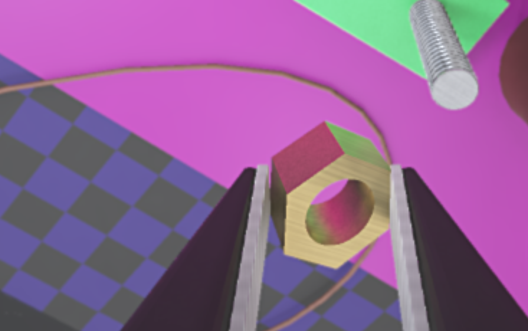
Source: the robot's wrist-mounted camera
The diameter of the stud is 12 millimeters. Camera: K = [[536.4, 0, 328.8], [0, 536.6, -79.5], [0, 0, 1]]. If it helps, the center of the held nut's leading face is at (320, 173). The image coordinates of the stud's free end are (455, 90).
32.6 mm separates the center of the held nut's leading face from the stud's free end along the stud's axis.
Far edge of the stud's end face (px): (458, 110)
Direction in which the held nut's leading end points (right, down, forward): [-0.35, -0.21, 0.91]
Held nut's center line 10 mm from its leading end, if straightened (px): (319, 218)
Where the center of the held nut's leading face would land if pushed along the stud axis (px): (322, 73)
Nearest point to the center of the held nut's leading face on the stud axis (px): (494, 194)
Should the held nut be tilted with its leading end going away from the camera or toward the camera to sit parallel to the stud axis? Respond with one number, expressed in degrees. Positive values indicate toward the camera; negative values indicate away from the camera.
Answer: 1
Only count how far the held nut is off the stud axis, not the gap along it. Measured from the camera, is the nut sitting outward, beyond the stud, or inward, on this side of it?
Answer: Inward
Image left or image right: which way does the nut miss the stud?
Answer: Image left
